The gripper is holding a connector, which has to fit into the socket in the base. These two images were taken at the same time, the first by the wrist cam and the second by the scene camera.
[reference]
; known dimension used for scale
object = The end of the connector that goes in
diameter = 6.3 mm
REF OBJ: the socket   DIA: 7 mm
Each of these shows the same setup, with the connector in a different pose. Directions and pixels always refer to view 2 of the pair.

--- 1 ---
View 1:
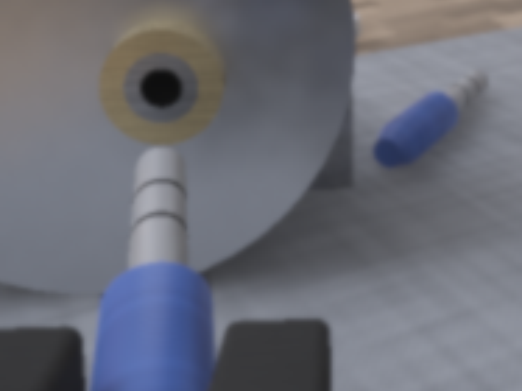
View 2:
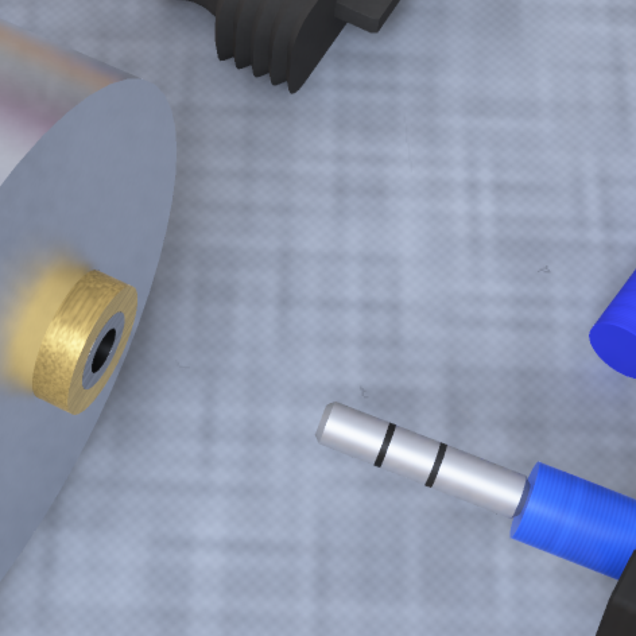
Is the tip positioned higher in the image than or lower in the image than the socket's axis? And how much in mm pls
Higher, 4 mm
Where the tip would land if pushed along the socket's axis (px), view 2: (119, 325)

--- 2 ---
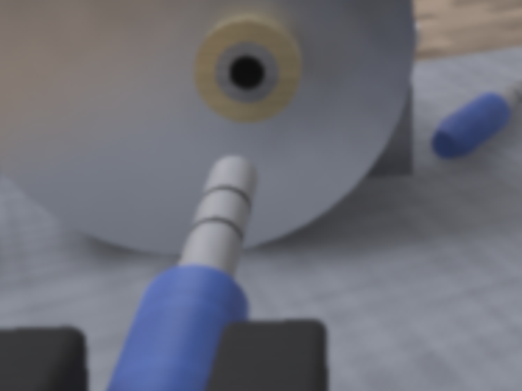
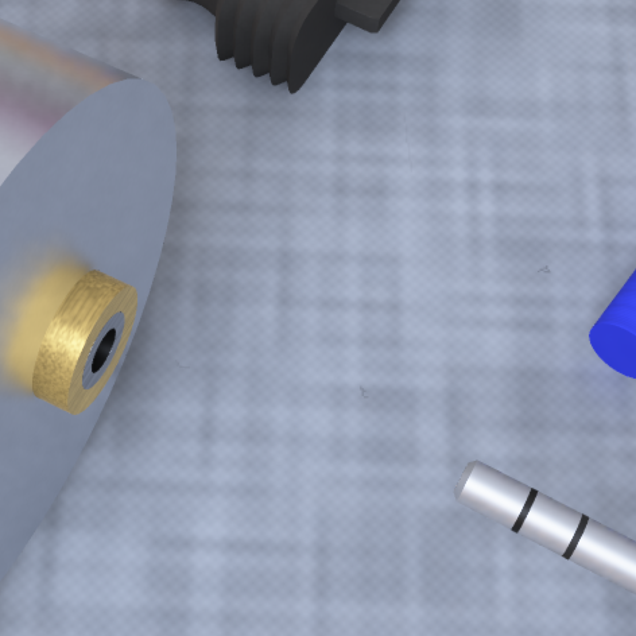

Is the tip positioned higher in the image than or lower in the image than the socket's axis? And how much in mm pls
Higher, 5 mm
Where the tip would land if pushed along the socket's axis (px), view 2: (120, 318)

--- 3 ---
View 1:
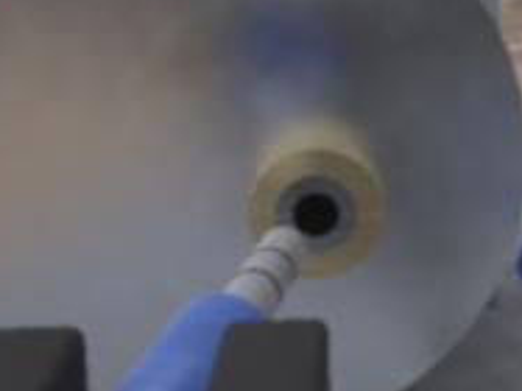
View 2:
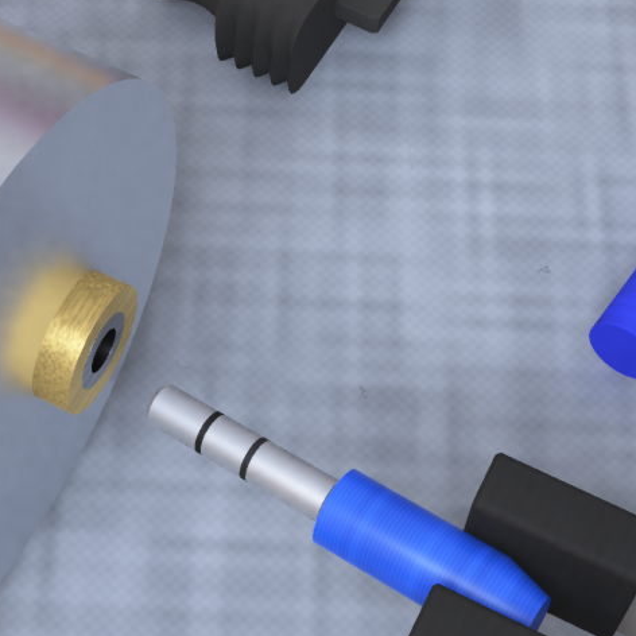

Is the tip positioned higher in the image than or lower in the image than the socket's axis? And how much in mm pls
Lower, 3 mm
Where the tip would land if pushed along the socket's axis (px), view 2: (90, 370)

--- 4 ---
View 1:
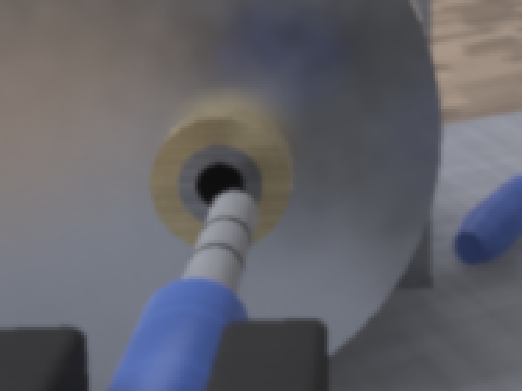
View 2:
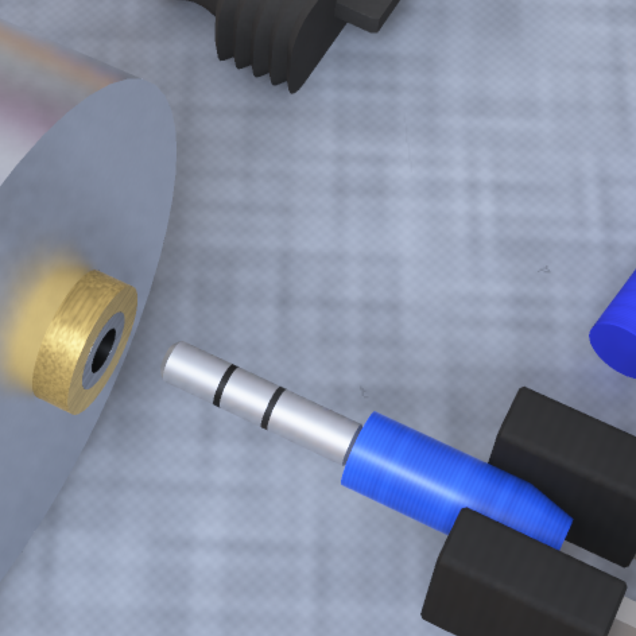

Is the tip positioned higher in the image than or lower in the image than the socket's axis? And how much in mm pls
Higher, 3 mm
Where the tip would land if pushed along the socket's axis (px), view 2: (115, 333)

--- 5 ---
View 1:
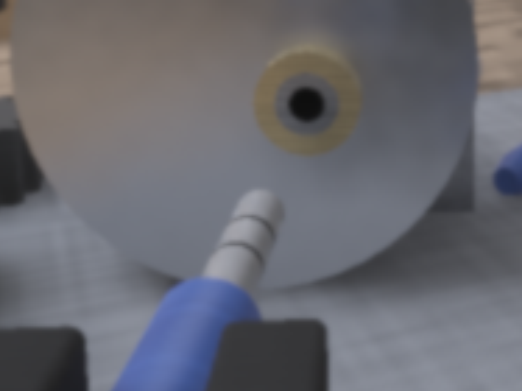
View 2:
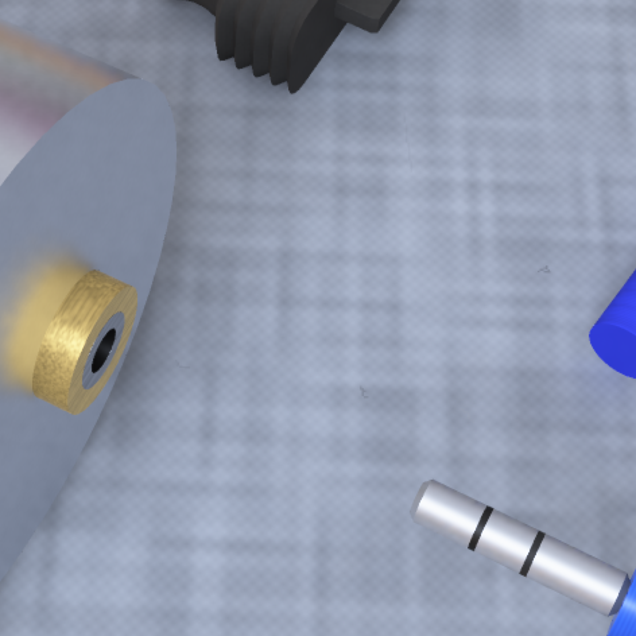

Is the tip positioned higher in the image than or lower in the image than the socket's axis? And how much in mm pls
0 mm
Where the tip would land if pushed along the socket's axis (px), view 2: (104, 349)

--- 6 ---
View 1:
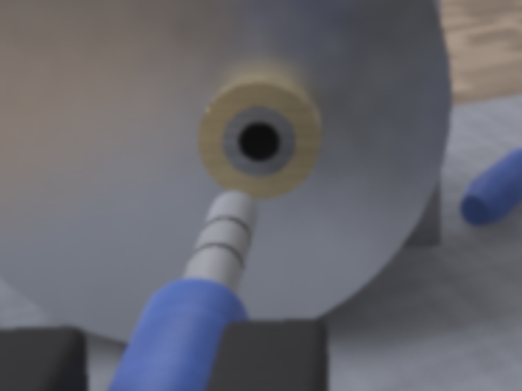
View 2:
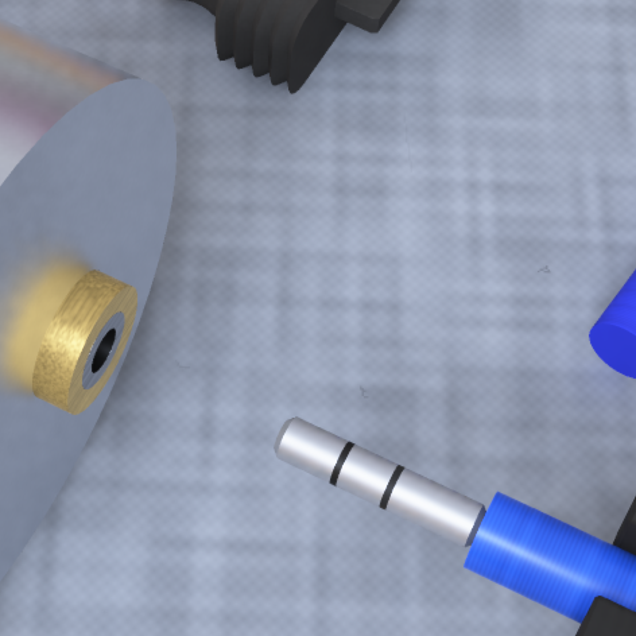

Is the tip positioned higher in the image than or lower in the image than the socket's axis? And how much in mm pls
0 mm
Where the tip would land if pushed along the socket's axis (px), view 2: (103, 350)
